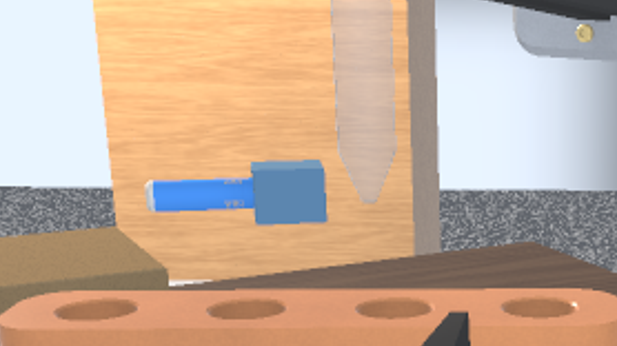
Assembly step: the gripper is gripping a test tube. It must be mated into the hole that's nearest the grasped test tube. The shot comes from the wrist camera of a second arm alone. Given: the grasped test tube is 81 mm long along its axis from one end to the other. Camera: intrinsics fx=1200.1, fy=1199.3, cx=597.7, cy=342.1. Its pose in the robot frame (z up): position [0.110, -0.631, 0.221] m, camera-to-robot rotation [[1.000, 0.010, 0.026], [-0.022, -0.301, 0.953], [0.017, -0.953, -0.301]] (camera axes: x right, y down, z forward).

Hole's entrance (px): (395, 307)
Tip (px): (369, 201)
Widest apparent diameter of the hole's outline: 75 px
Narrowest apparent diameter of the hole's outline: 20 px
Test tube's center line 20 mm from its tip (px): (365, 101)
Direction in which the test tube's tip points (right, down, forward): [-0.02, 0.95, 0.30]
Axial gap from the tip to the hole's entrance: 20.7 mm
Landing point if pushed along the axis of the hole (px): (373, 300)

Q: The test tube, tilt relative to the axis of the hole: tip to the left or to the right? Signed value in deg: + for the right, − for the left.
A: 0

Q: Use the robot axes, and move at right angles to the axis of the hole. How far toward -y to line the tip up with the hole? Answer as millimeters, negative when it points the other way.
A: 5.4

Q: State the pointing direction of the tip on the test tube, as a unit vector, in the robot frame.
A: [0.00, 0.00, -1.00]

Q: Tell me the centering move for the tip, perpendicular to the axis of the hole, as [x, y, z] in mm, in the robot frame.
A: [5.3, -5.4, 0.0]

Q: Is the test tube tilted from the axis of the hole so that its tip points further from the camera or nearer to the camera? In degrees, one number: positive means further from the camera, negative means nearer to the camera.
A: 0

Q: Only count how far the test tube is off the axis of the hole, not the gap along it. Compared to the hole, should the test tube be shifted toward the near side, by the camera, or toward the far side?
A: Toward the near side, 6.2 mm.

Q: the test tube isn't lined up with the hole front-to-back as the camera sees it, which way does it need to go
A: forward, toward the camera
